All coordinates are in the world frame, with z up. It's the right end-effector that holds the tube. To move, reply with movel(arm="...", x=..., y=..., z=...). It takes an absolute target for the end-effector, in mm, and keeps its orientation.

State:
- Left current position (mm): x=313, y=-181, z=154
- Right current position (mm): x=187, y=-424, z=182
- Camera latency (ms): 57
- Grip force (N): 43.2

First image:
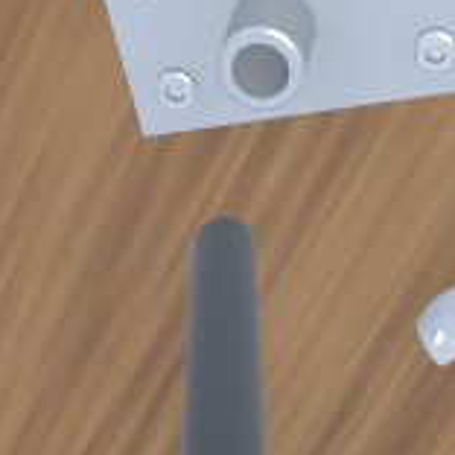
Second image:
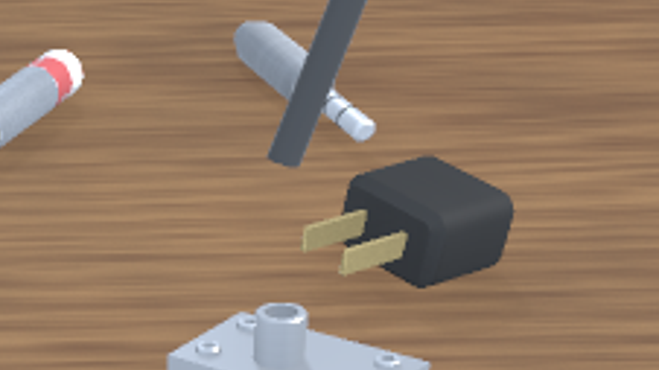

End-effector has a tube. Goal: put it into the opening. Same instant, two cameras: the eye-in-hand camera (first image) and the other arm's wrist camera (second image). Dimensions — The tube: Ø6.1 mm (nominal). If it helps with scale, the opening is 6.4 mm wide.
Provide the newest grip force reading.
43.2 N
